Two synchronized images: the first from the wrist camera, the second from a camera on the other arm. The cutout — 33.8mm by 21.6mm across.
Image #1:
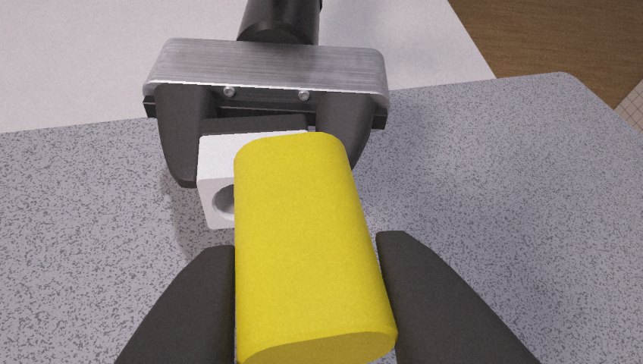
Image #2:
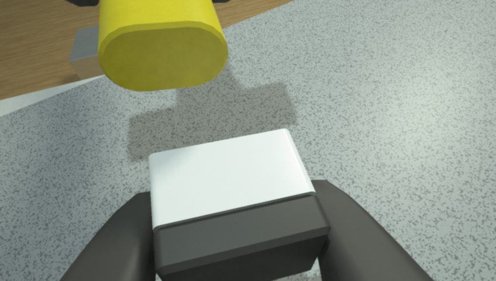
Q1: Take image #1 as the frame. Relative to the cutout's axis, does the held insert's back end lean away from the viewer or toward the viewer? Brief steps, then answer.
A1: If it were straight, the held insert would be seen about 46° from end-on
It's seen about 44° from end-on
Its back end leans 46 - 44 = 2° toward the viewer, so its tip points away from the viewer
Final answer: toward
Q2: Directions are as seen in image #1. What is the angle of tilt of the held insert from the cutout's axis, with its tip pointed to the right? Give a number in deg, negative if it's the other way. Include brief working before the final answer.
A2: Tip at (290, 159)
50 mm back along its center line: (314, 317)
If it were straight, that would be at (311, 321)
The difference has a component of 2.4 px to the right
At about 4.57 px/mm, that's 2.4 / 4.57 = 0.5 mm
Its back end leans asin(0.5 / 50) = 1° that way, so its tip points to the left
Final answer: -1
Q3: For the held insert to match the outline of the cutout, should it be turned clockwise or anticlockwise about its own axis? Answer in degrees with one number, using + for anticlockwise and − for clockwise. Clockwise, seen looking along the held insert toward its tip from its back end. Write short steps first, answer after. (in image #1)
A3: Across its tip, its midline runs from (238, 165) to (341, 153)
Matched to the cutout, that would run from (237, 163) to (341, 155)
So it's rolled about 4° anticlockwise
Final answer: -4
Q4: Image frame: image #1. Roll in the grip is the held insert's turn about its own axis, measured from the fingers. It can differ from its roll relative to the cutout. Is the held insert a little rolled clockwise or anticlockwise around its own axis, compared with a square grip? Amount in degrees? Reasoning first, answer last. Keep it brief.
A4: Across its tip, its midline runs from (238, 165) to (341, 153)
Square in the fingers, that would run from (238, 165) to (341, 153)
So it's rolled about 0°
Final answer: 0°
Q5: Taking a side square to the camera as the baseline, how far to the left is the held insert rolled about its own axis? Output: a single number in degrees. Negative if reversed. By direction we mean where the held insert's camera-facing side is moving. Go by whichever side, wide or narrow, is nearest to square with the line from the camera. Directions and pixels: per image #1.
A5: -2
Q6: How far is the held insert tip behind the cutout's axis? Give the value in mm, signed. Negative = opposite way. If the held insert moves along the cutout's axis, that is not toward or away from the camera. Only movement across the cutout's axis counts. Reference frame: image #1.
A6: -35.4
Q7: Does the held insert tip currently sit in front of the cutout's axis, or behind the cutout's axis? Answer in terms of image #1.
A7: in front
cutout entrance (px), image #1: (259, 202)
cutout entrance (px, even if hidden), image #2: (223, 169)
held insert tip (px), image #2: (167, 61)
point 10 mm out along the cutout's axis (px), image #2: (218, 146)
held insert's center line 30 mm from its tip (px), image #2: (157, 3)
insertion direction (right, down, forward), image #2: [0.24, 0.75, -0.62]
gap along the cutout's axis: 13.2 mm
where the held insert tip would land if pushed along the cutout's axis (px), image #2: (171, 94)
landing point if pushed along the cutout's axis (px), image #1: (286, 130)
